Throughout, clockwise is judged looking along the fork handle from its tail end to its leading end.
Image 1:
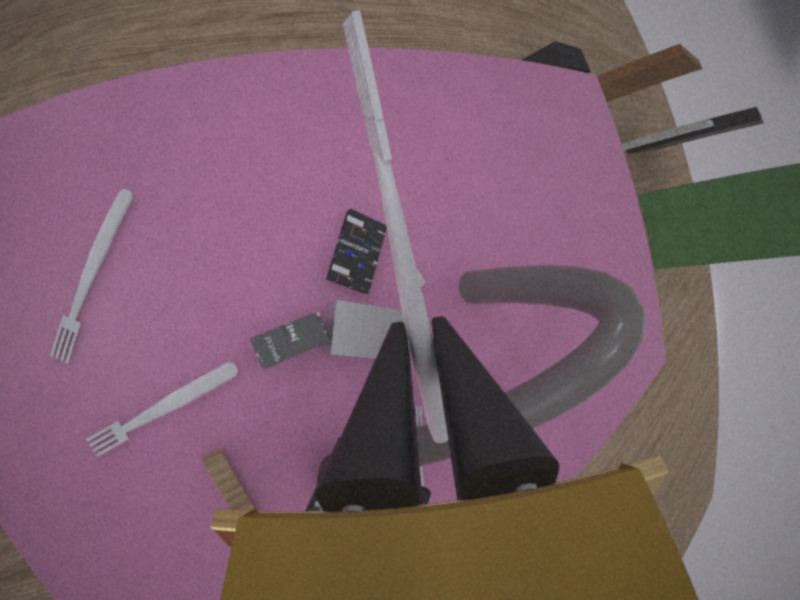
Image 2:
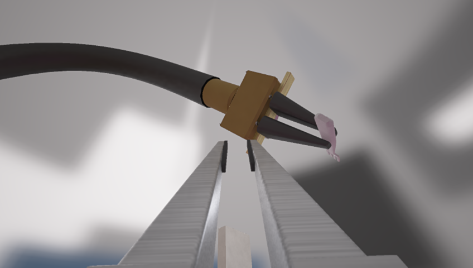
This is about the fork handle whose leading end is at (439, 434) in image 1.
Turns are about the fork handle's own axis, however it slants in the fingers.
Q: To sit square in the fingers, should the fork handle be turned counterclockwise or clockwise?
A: clockwise
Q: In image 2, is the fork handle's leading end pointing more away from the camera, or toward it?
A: toward
